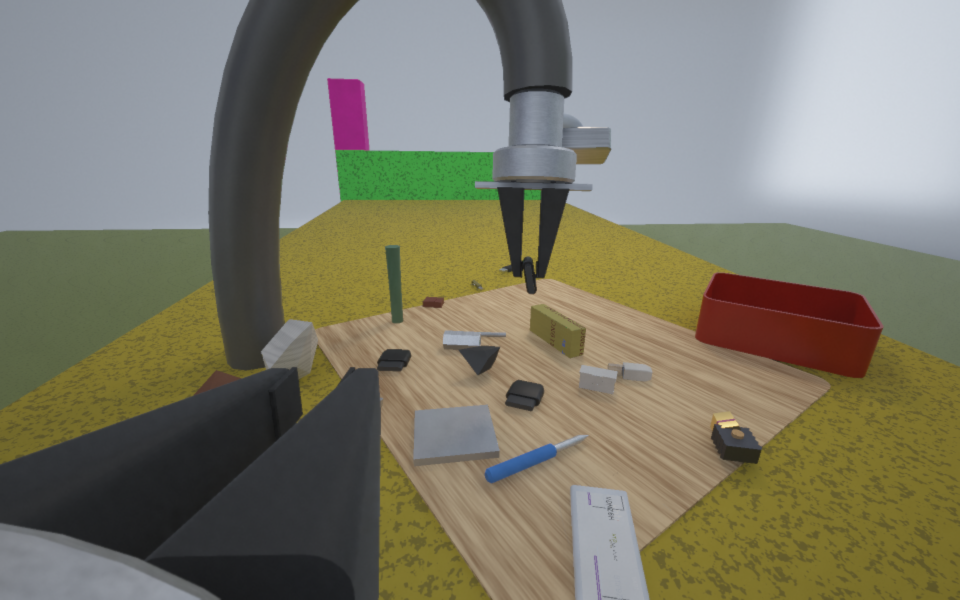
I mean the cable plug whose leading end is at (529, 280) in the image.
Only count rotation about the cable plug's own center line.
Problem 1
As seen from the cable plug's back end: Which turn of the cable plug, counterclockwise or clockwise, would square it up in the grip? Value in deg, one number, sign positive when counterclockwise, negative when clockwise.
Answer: +11.2
